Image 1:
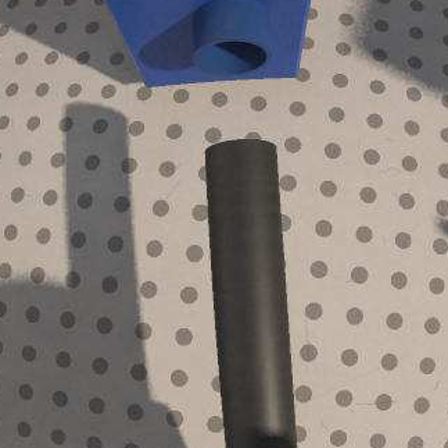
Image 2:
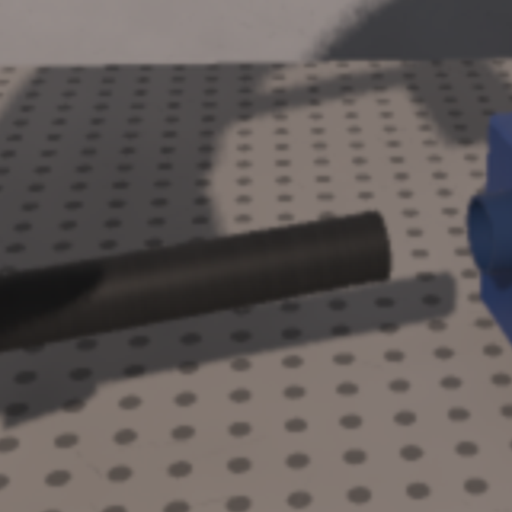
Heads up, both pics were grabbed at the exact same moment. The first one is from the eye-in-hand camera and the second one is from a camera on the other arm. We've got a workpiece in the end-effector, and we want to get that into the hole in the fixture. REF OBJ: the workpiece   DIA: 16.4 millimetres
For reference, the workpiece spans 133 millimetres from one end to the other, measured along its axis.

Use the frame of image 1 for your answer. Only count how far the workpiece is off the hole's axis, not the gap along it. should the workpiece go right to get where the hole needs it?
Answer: no

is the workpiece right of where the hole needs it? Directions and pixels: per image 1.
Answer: yes

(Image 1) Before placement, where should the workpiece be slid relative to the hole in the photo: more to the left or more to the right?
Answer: It should be slid more to the left.

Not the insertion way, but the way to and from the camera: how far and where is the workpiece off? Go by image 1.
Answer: 1.6 mm too close to the camera

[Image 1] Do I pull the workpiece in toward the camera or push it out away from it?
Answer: Push it out away from the camera, 1.6 mm.

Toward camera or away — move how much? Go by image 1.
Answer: 1.6 mm away from the camera.

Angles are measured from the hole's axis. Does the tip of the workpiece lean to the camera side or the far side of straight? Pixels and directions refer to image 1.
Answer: It leans to the camera side, by 2°.
